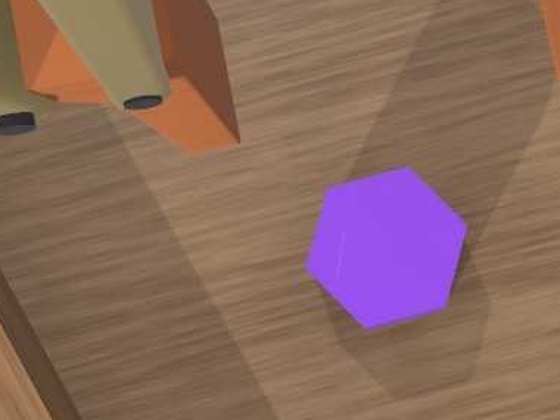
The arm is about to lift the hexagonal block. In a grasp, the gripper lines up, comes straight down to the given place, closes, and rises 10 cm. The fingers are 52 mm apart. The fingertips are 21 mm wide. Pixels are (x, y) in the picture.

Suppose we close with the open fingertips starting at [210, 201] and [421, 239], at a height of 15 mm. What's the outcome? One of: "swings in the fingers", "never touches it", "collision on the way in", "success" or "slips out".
collision on the way in
